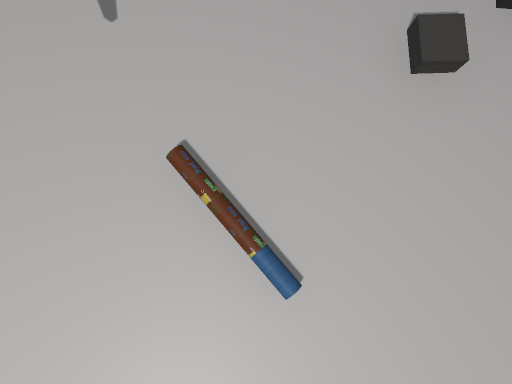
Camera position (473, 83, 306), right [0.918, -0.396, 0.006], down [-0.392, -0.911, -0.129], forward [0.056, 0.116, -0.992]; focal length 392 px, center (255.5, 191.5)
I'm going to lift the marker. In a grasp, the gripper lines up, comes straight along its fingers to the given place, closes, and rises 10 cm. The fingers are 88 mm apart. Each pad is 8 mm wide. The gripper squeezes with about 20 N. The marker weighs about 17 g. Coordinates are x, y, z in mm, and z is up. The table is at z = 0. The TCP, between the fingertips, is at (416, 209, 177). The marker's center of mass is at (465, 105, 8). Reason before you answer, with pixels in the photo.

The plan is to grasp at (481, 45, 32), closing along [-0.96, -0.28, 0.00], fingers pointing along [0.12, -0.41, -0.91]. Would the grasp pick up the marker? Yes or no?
Open fingertips: (236, 333) and (334, 248)
Their height above the table: 32 mm
Way in: clear.
Between the pads: nothing. They close 16 mm short of it.
Answer: No
